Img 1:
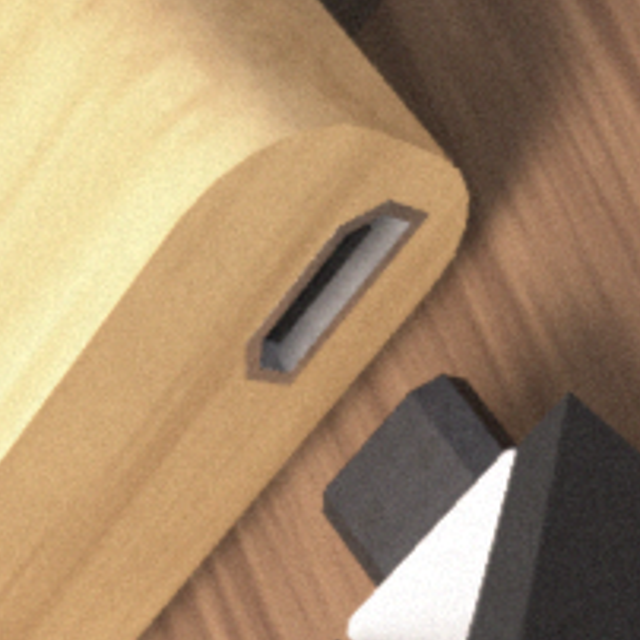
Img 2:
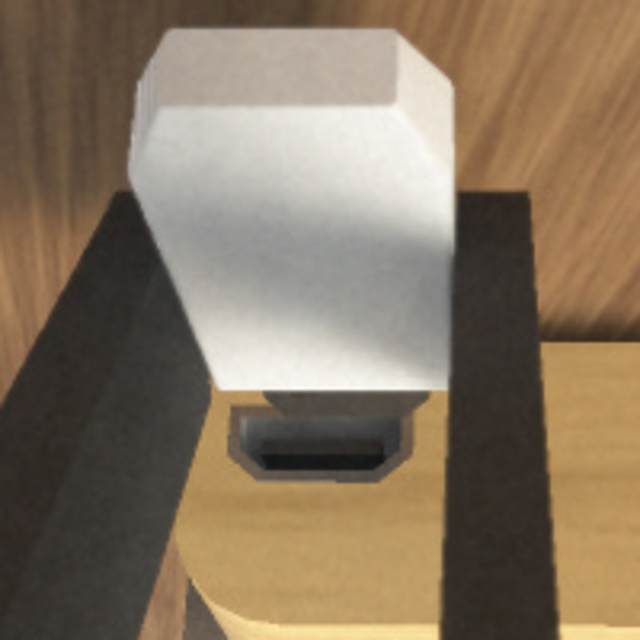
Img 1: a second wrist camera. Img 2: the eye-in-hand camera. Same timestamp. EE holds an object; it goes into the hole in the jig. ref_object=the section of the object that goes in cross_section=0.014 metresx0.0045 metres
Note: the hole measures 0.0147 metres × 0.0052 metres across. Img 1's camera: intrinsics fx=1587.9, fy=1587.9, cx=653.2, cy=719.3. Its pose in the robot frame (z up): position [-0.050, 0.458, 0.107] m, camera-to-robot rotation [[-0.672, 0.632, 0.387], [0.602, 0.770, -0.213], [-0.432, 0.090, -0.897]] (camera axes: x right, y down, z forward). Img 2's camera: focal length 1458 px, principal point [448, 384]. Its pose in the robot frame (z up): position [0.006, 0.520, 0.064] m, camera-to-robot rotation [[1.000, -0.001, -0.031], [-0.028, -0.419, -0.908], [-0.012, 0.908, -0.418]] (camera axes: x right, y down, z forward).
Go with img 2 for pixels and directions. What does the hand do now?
Shift the object 0.33 cm to the left and 0.10 cm away from the viewer. Then slide it straight in.
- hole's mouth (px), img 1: [325, 294]
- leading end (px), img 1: [383, 443]
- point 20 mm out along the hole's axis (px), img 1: [489, 503]
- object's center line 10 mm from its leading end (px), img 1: [463, 550]
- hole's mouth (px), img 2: [320, 443]
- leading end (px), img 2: [347, 394]
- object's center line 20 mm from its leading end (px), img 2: [324, 285]
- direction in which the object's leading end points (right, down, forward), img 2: [0.02, 0.40, 0.92]
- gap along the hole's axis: 1.11 cm
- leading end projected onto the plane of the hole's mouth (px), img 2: [358, 444]
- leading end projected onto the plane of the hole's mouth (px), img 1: [296, 329]
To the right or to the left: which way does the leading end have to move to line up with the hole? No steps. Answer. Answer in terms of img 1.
right
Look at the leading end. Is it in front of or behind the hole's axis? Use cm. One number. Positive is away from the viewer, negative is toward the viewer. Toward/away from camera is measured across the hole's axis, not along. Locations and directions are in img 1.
0.14
